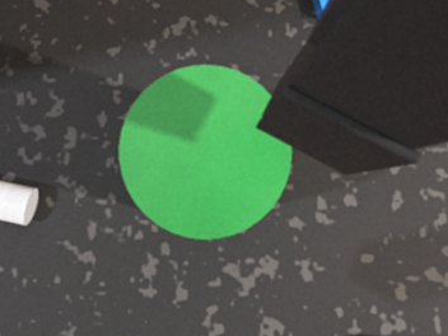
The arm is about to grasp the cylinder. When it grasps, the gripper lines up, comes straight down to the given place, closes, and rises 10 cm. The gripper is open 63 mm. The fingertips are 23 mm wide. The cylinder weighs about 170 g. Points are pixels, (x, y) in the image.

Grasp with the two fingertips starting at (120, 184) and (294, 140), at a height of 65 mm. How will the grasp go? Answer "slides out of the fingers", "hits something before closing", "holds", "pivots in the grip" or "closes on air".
holds
